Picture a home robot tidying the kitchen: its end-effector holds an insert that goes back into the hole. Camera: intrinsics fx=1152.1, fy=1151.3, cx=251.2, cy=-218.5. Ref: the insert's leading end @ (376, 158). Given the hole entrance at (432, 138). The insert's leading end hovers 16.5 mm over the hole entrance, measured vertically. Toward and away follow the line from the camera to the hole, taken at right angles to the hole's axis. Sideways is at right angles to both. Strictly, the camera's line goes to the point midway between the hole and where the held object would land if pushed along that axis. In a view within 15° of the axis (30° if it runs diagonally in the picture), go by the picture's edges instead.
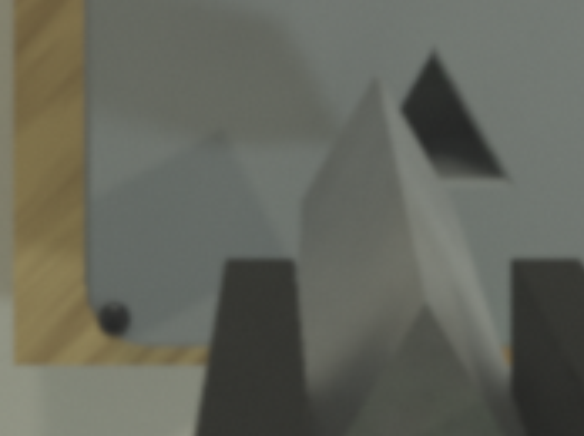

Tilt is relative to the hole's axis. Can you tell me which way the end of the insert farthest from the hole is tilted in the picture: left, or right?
Left

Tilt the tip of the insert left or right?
Left

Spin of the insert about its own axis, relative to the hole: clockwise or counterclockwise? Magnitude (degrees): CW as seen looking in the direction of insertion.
0°

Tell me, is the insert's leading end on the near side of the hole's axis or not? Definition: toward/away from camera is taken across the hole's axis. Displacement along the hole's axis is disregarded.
Yes

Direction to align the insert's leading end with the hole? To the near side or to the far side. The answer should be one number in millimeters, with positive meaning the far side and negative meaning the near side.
6.2

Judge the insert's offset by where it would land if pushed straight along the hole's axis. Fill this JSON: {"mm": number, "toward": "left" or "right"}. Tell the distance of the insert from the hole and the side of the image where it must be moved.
{"mm": 10.0, "toward": "right"}

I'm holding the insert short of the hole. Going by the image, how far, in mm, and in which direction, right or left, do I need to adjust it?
10.0 mm, right

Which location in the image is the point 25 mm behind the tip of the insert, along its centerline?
(386, 217)

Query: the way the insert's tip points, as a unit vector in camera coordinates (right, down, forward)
[0.05, 0.00, 1.00]

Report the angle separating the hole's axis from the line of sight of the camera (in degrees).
19°

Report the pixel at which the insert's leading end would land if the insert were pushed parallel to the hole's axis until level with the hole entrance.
(366, 128)

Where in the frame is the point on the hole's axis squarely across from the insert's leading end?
(448, 170)
